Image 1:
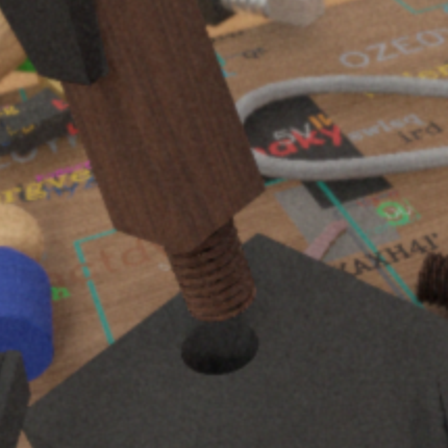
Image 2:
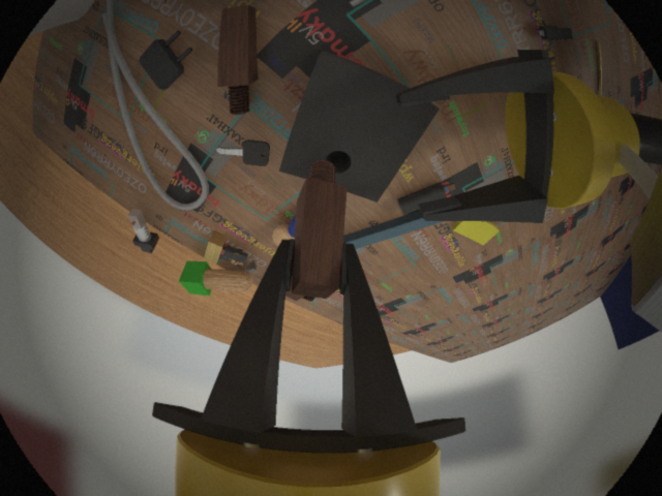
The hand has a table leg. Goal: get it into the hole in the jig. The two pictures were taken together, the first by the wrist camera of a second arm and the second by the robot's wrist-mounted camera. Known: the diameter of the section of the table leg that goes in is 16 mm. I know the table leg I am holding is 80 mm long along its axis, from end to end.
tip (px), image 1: [222, 300]
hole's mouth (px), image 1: [219, 346]
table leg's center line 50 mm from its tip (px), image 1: [140, 78]
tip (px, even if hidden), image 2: [322, 169]
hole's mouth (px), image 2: [338, 162]
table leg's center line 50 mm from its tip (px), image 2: [318, 234]
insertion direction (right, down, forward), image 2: [0.01, -0.77, 0.64]
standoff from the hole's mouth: 4.1 mm
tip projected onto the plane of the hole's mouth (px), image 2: [323, 165]
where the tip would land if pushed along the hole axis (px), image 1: [225, 314]
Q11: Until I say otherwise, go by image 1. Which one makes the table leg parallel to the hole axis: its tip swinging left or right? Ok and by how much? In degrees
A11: left, 8 deg
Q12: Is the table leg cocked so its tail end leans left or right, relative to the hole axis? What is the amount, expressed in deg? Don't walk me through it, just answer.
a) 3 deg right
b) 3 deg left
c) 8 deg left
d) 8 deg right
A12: c
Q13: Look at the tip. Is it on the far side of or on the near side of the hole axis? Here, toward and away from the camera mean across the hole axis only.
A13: far side
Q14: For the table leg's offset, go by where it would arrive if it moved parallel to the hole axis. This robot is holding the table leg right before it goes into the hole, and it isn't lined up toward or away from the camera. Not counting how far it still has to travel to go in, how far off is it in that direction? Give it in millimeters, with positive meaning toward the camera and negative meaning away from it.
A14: -9.8 mm
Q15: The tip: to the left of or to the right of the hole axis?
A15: right
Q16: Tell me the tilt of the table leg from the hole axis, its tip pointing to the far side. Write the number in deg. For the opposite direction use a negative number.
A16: -6
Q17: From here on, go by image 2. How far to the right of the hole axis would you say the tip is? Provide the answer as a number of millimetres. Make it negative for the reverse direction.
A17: -9.7
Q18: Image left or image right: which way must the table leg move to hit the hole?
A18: Image right
